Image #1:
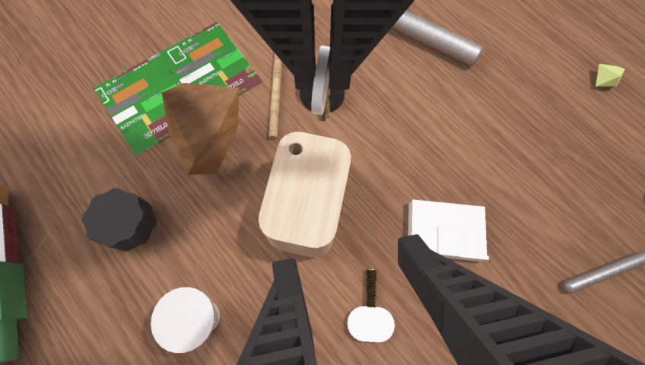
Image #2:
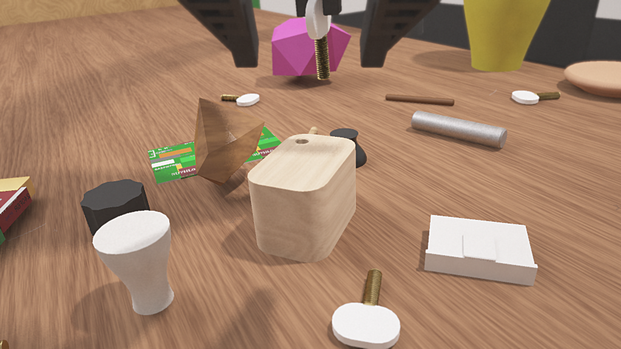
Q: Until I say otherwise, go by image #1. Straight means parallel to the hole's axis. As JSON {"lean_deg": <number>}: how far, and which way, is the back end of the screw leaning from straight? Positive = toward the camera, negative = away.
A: {"lean_deg": 3}
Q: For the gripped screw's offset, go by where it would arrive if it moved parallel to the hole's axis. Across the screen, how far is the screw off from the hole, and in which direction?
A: 11.8 mm to the right
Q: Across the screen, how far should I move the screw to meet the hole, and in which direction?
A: 11.8 mm to the left
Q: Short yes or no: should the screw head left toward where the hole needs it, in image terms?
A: Yes
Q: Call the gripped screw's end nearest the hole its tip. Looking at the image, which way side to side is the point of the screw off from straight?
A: Right
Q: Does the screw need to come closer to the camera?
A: Yes.
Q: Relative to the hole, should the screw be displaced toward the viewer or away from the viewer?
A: Toward the viewer
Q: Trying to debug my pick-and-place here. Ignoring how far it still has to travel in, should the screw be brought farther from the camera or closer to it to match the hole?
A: Closer
